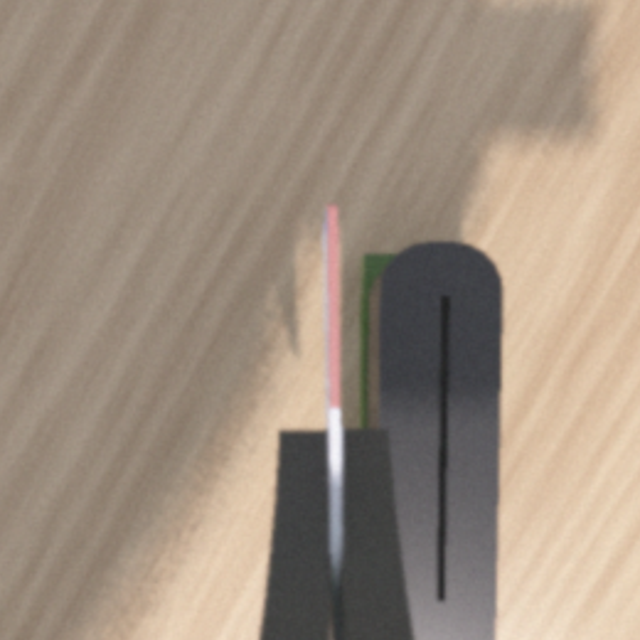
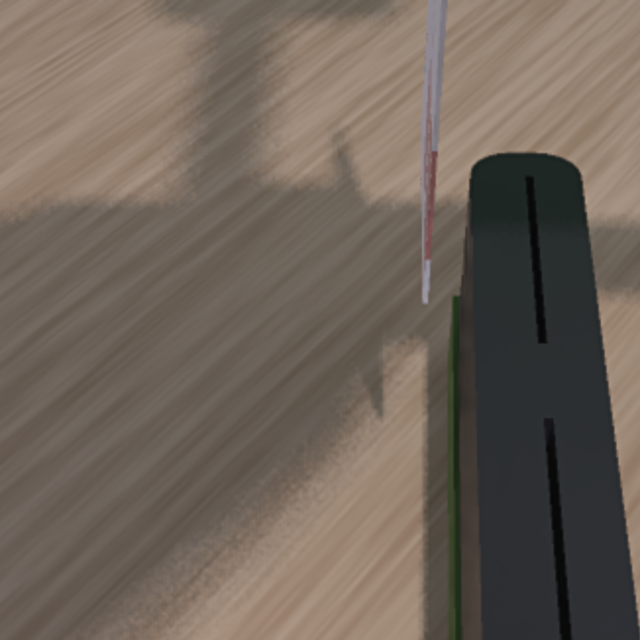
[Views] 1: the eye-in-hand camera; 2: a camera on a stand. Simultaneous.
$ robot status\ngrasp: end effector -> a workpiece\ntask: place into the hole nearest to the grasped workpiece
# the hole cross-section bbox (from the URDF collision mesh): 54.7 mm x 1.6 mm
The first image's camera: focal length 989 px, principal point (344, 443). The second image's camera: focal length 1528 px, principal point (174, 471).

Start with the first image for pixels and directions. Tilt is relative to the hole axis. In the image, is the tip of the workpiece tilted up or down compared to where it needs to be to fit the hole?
up
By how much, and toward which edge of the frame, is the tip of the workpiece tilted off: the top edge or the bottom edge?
4° toward the top edge
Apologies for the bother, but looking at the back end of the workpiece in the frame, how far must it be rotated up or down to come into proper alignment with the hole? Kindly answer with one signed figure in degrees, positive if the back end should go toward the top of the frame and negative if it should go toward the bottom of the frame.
+4°
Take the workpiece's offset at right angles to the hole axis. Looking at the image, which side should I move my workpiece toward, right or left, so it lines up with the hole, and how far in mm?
Right, 20.4 mm
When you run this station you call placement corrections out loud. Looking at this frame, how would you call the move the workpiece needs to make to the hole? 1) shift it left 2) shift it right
2
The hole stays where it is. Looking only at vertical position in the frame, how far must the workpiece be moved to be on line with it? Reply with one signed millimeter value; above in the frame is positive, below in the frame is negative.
-10.2 mm
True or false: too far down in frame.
False
